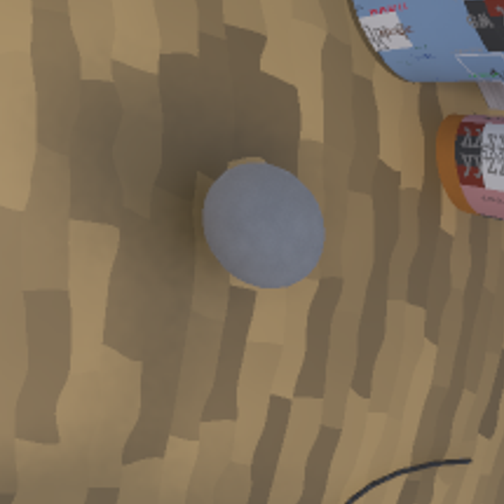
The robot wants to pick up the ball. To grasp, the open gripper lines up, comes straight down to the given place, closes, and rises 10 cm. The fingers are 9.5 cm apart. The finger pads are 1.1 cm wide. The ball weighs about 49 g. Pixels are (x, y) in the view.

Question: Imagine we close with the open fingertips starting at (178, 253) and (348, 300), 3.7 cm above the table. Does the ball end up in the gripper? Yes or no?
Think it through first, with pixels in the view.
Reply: Way in: clear.
The fingers overlap it by 1.2 cm from their tips.
They meet a corner or a slope.
That's too steep for friction to hold.
Answer: No
